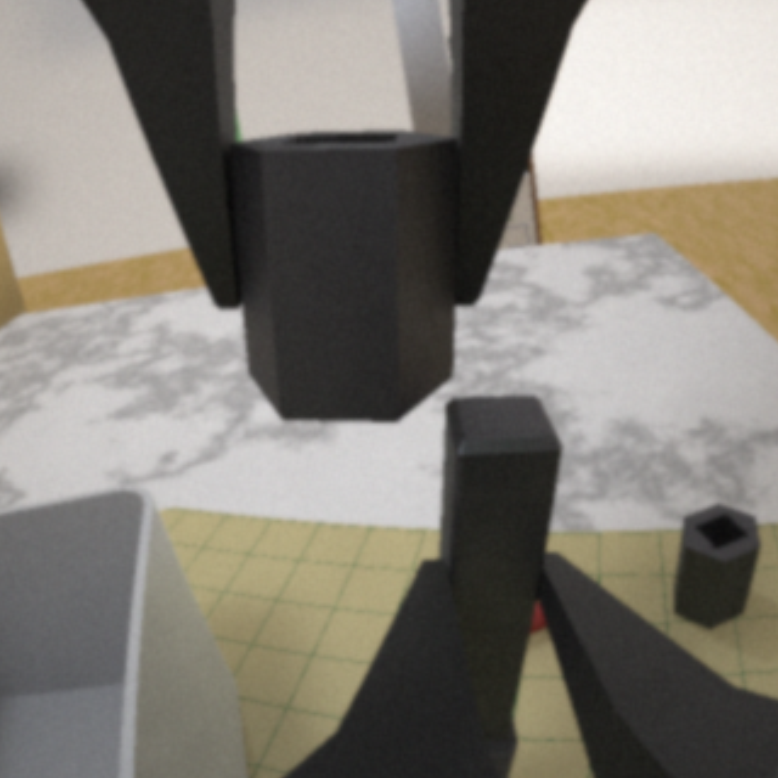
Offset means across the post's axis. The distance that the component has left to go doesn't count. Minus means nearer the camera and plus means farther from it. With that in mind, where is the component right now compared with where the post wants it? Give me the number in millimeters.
+10 mm
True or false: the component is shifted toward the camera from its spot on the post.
False
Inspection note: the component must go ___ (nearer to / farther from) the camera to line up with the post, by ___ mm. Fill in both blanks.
Nearer to, 10 mm
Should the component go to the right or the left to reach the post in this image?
The right
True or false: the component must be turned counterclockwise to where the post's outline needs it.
True
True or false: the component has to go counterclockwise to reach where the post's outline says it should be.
True.
